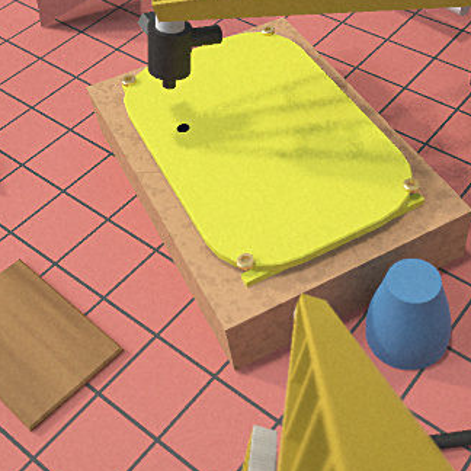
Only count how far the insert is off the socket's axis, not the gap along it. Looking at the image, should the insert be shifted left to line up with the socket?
No
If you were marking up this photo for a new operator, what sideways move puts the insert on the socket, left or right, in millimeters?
Right, 1.1 mm
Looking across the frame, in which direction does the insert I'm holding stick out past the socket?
To the left.
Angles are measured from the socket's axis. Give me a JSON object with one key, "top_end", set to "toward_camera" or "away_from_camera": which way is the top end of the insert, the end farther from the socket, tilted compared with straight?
{"top_end": "away_from_camera"}
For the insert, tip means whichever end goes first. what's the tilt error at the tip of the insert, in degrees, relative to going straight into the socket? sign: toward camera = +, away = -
+5°
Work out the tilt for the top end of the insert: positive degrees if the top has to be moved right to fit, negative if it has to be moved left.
-12°
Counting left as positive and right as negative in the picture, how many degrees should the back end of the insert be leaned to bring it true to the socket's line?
12°
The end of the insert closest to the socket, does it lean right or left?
It leans left.
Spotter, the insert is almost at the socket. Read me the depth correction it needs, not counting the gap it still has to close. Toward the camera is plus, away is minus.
-2.8 mm
